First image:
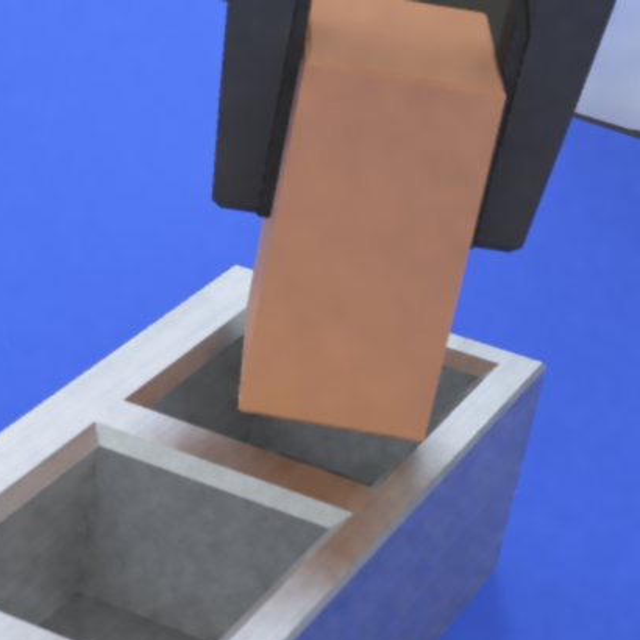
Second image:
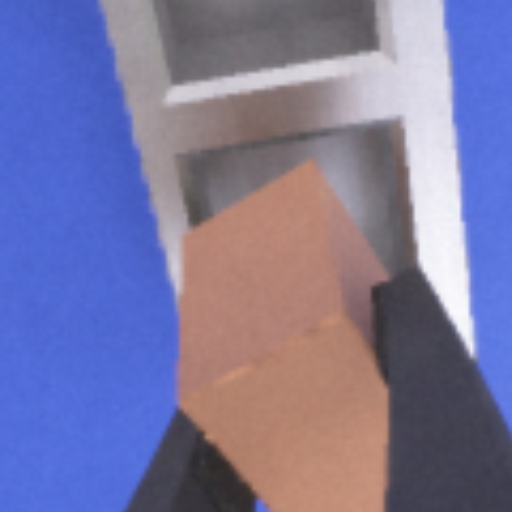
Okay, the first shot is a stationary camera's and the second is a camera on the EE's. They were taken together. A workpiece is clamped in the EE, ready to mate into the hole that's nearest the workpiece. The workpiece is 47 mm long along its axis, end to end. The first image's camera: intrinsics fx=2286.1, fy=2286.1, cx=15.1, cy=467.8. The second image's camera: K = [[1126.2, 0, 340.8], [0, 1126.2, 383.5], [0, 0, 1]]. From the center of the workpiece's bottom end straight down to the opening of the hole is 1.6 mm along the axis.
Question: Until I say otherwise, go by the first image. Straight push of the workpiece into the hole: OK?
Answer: No. Twist the workpiece 22.2 degrees clockwise, as seen from its rear end. Then guide it straight in.
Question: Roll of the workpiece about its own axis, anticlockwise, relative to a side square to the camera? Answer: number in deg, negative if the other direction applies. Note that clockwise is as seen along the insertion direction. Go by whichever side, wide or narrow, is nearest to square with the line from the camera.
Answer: 4.8
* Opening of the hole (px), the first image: (318, 381)
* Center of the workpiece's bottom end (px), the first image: (329, 372)
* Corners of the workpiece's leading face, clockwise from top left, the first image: (250, 309), (409, 336), (418, 441), (242, 411)
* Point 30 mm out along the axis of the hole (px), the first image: (359, 174)
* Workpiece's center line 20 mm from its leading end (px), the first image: (359, 235)
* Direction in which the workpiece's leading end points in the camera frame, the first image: [-0.13, 0.88, 0.45]
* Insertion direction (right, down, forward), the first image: [-0.12, 0.87, 0.47]
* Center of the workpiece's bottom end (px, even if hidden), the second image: (306, 280)
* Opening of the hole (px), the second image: (311, 272)
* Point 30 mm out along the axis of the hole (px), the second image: (328, 368)
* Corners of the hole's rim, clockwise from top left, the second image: (188, 164), (391, 129), (419, 366), (241, 397)
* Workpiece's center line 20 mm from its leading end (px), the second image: (316, 345)
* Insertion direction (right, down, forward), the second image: [-0.10, -0.54, 0.84]
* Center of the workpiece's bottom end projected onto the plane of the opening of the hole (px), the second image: (305, 276)
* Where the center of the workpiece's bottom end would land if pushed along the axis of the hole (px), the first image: (327, 382)
